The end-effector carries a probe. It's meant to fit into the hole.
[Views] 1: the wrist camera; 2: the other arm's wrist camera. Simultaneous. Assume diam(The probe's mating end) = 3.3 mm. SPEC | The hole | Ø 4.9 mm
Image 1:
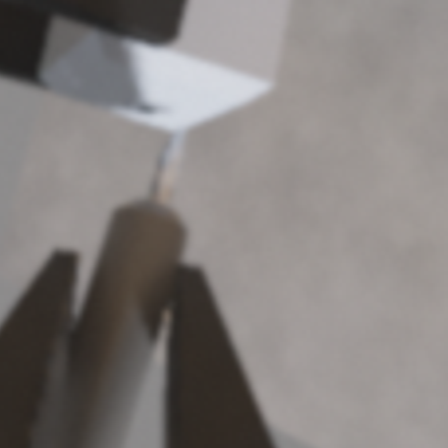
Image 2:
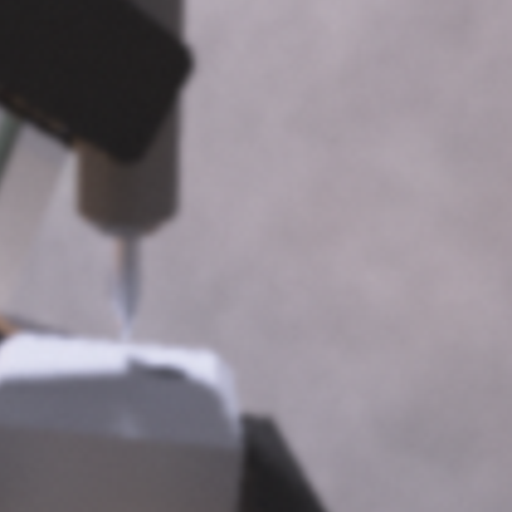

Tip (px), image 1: [182, 124]
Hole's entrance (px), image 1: [139, 109]
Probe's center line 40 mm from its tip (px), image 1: [91, 412]
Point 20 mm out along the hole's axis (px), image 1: [109, 249]
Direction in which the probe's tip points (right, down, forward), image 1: [0.31, -0.91, 0.28]
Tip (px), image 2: [125, 338]
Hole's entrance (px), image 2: [165, 371]
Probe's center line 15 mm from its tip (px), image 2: [127, 205]
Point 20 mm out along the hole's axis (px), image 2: [185, 180]
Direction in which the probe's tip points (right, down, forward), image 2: [0.00, 0.92, 0.38]
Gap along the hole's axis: 1.6 mm
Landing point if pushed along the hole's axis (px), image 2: [124, 352]
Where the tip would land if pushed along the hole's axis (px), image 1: [184, 113]
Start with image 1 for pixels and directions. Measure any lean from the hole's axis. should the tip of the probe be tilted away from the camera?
no
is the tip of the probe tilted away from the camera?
yes
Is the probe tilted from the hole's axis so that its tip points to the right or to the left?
Right
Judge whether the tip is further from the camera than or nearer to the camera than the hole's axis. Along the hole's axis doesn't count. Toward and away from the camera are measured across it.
Nearer
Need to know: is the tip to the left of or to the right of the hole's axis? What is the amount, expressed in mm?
Right, 6.2 mm
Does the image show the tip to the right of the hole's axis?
Yes
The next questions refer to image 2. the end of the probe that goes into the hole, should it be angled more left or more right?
left
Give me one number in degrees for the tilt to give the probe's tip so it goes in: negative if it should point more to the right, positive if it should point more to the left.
+3.9°
